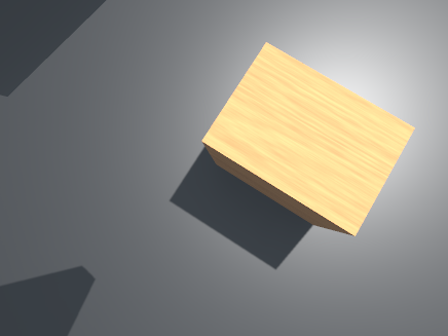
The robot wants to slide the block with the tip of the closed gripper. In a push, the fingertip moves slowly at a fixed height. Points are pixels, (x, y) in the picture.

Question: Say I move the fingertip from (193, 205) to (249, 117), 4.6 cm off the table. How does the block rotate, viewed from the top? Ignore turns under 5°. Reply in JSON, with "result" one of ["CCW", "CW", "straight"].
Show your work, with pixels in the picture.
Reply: In the picture, it goes mostly up.
The center of mass is at (294, 150).
The push's line passes left of the center of mass.
Pushing up, left of the center of mass, turns it clockwise.
Answer: {"result": "CW"}
